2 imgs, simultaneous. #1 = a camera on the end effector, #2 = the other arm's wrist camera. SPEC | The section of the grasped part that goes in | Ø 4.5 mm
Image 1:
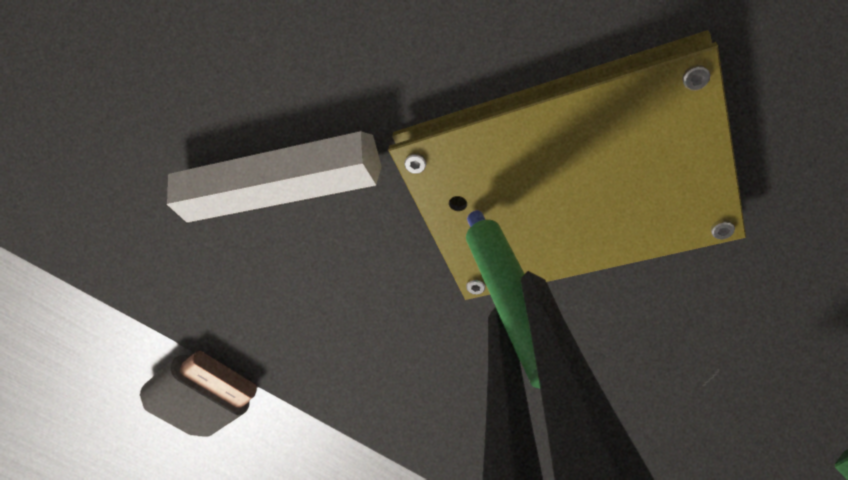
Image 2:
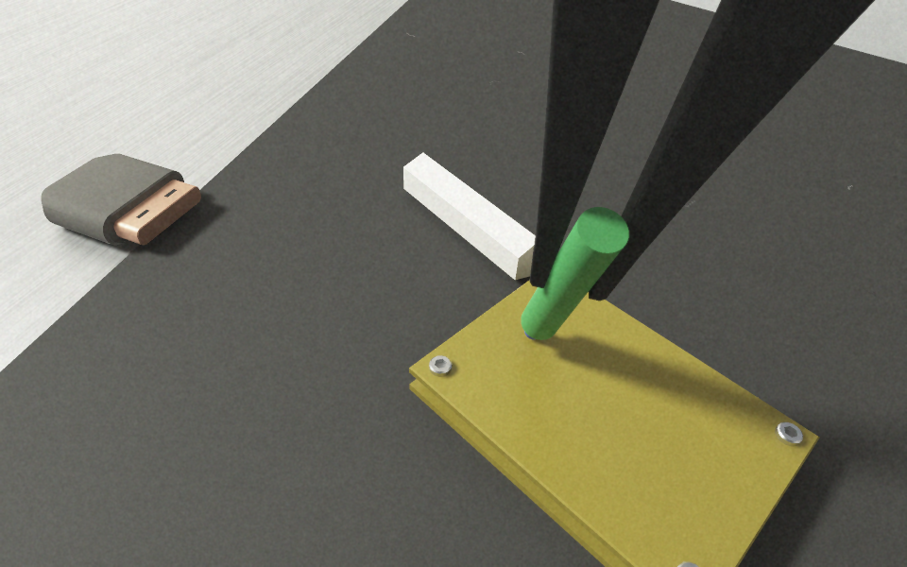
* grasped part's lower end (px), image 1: [474, 216]
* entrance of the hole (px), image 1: [457, 203]
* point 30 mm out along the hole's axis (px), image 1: [448, 278]
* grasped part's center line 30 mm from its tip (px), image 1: [513, 295]
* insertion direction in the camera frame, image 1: [0.10, -0.62, 0.78]
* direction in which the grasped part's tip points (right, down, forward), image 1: [-0.25, -0.64, 0.72]
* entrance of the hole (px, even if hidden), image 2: [533, 320]
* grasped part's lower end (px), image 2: [532, 331]
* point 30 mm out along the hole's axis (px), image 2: [549, 234]
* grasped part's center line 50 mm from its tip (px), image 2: [597, 237]
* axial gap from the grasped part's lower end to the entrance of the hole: 2 mm
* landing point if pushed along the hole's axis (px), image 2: [531, 335]
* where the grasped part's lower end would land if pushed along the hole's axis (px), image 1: [475, 213]
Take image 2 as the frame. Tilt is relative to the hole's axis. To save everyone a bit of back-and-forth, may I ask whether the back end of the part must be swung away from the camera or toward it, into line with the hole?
Away
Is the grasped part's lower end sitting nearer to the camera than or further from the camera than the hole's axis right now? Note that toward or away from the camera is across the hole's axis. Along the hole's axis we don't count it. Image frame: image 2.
nearer
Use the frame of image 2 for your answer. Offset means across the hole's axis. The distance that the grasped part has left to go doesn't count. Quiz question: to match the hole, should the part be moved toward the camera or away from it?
Away from it
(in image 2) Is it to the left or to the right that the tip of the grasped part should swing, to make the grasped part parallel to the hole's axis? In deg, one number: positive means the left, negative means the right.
-9
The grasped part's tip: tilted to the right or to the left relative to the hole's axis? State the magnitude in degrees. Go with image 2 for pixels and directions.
left, 9 deg
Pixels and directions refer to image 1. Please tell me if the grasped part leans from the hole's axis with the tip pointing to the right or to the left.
left
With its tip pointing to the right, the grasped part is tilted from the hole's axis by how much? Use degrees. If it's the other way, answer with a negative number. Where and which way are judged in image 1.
-21
